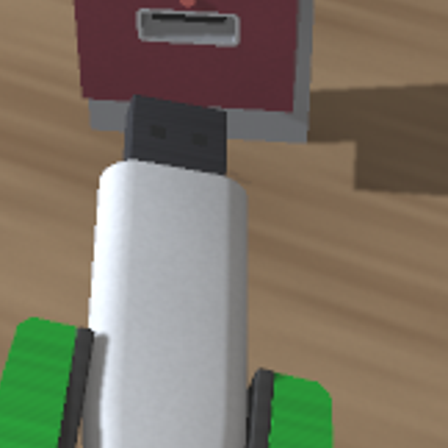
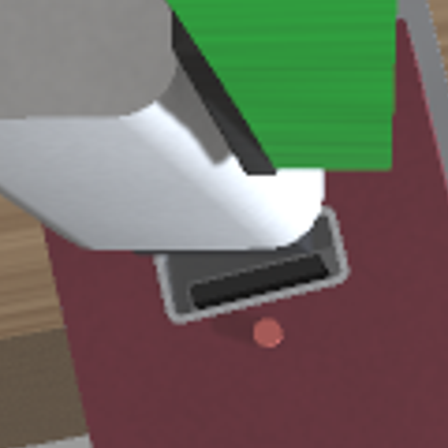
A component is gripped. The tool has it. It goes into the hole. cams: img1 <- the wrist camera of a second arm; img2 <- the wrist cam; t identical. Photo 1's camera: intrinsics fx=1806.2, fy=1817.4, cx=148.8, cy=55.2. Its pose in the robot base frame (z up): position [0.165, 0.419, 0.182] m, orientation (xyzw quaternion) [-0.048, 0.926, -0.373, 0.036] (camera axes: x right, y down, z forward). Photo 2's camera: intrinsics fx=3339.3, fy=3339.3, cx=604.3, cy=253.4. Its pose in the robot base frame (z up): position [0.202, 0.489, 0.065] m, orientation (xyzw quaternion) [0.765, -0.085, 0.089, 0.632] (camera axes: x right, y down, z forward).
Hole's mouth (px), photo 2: x=251, y=264
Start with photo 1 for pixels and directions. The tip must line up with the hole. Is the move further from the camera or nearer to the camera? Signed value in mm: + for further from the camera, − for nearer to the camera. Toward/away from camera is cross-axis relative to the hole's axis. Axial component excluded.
-0.1
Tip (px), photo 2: x=224, y=222
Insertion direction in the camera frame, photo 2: [0.02, 0.19, 0.98]
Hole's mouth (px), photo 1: x=188, y=27
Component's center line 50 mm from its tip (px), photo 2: x=31, y=57
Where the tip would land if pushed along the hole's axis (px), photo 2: x=251, y=263
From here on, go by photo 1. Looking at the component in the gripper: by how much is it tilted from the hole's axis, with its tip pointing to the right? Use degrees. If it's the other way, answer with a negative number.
-4
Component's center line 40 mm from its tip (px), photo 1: x=165, y=385
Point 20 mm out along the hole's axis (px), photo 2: x=214, y=208
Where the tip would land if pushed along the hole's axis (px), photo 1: x=188, y=27
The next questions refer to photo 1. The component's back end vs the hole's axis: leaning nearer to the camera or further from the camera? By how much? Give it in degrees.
Nearer, 1 degree
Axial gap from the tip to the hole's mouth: 14.9 mm
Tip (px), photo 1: x=176, y=113
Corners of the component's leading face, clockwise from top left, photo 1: x=133, y=92, x=227, y=109, x=218, y=133, x=125, y=116
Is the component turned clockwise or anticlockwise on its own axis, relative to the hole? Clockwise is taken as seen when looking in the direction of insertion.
Clockwise
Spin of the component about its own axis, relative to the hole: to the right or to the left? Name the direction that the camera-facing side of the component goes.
Right
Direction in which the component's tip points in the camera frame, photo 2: [0.09, 0.16, 0.98]
